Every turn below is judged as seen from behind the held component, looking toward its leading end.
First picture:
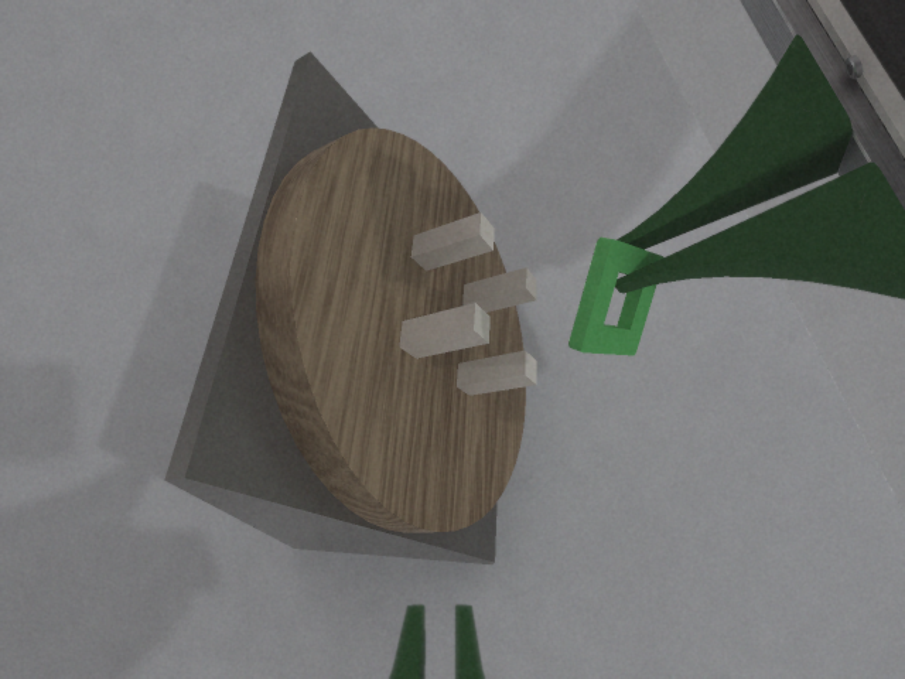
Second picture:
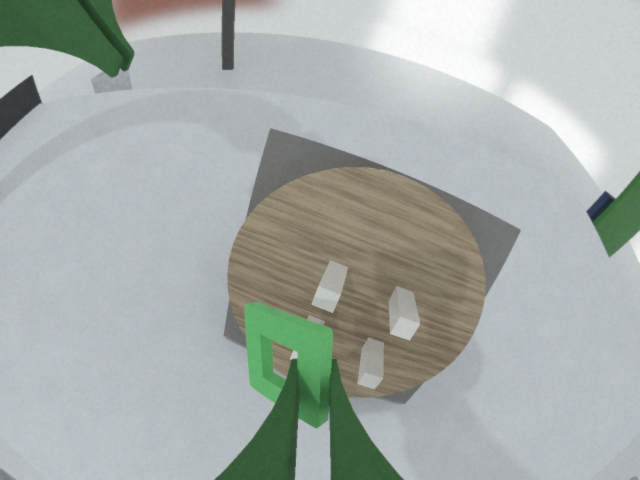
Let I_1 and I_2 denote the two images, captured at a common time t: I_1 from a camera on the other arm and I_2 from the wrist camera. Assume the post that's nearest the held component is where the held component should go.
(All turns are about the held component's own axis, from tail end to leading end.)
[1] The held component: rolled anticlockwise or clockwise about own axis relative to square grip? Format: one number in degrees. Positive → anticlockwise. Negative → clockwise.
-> -2.1
